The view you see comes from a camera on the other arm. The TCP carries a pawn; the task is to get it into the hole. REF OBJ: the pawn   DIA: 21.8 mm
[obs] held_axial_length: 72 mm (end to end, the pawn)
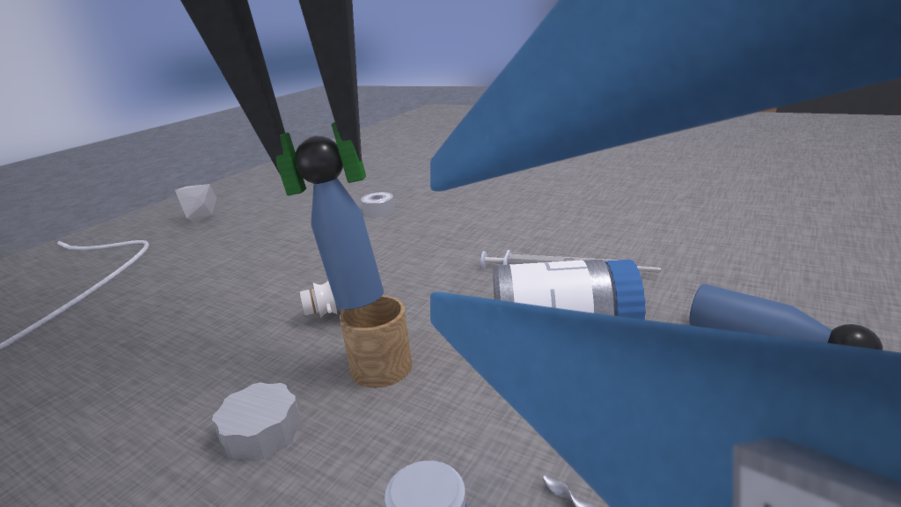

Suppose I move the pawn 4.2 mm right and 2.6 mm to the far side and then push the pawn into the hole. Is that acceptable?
No. Swing the pawn's top 5.9° right and 7.9° to the near side, pivoting on its leading end. Then make that move, and slide it straight in.
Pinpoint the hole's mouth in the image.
[372, 311]
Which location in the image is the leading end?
[360, 298]
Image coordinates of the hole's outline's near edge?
[374, 326]
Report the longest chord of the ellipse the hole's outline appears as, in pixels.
59 px
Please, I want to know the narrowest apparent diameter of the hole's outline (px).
30 px
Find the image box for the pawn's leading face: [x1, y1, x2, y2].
[337, 288, 382, 309]
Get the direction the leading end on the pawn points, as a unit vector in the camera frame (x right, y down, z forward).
[0.21, 0.92, 0.32]
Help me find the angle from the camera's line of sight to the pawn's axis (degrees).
69.0°
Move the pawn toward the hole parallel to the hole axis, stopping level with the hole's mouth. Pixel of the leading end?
[363, 316]
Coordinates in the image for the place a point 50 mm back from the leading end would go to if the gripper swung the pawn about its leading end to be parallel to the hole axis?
[341, 190]
